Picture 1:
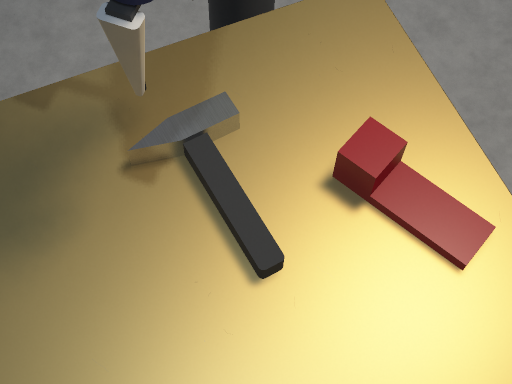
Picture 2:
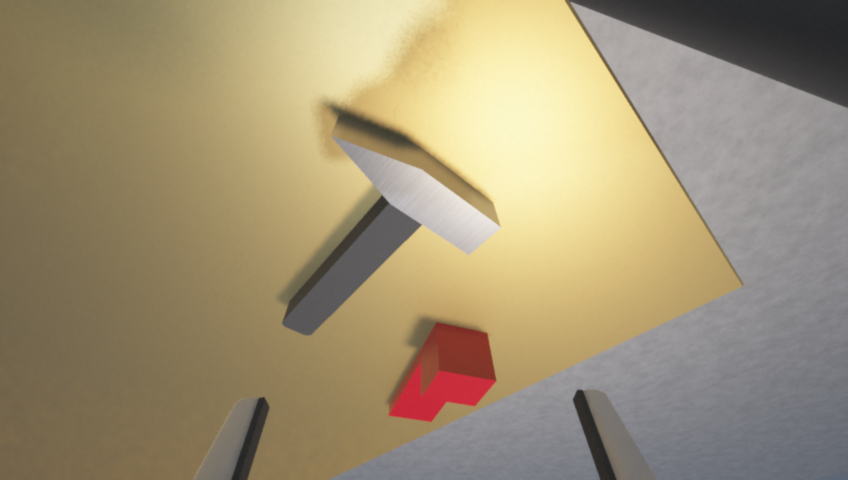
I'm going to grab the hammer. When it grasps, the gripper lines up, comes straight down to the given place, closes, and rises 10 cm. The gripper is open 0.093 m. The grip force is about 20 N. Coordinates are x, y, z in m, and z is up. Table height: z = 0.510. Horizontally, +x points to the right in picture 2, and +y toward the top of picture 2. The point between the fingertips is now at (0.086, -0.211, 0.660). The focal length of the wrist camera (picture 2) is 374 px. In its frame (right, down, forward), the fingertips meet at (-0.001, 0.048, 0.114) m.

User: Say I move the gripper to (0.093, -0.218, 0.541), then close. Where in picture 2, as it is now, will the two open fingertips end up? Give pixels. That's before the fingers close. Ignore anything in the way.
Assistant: (346, 204) and (512, 201)

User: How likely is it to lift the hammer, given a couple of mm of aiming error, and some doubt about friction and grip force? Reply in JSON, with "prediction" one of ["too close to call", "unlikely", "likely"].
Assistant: {"prediction": "unlikely"}

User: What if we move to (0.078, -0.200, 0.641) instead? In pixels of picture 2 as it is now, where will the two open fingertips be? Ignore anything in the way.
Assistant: (250, 329) and (537, 323)

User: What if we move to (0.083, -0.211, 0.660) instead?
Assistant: (257, 401) and (563, 394)

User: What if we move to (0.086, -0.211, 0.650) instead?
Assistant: (276, 373) and (564, 367)

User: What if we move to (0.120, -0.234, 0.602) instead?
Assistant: (391, 307) and (591, 302)
